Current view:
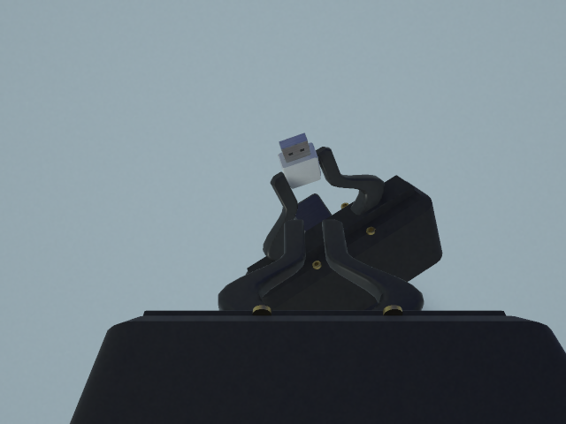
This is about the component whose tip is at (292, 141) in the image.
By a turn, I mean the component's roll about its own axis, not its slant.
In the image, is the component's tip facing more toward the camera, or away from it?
toward
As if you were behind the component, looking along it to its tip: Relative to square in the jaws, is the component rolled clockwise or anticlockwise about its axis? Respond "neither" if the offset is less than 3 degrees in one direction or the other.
anticlockwise
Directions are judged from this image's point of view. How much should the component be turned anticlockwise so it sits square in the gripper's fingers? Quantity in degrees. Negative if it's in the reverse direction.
+15
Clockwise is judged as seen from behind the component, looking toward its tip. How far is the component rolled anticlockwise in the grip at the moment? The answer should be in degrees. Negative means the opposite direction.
+15
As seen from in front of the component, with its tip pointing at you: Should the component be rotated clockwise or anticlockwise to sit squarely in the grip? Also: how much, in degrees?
15 degrees anticlockwise
